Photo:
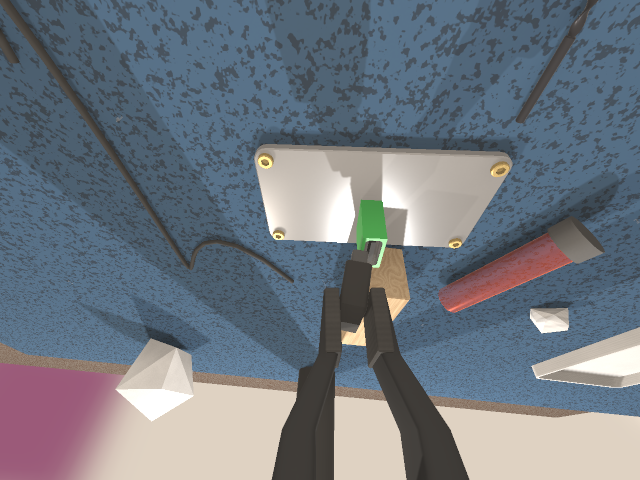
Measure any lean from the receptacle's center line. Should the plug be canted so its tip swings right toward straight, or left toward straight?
Left
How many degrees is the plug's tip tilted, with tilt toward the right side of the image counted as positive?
10°
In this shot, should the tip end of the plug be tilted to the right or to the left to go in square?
It should be tilted to the left.
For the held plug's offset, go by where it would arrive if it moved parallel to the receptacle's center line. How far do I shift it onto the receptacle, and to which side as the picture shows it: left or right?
5.9 mm to the right
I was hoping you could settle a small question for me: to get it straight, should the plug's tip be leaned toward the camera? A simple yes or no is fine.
No
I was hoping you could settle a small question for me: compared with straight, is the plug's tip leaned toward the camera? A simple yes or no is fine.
Yes
